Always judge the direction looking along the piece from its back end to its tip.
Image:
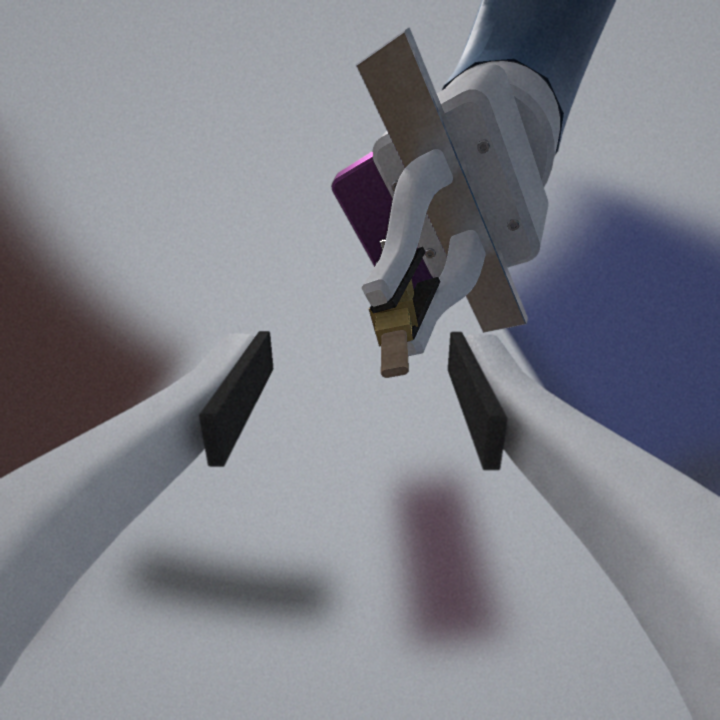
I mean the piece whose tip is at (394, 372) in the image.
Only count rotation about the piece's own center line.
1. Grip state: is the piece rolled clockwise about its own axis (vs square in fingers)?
no
